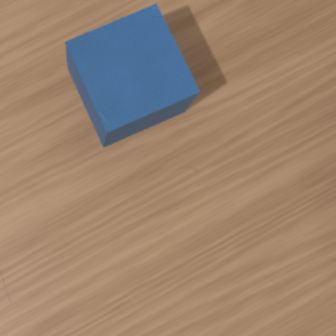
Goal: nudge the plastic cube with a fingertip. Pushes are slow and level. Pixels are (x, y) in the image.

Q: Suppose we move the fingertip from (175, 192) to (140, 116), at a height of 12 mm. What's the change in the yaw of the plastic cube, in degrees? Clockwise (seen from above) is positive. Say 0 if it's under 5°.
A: 0
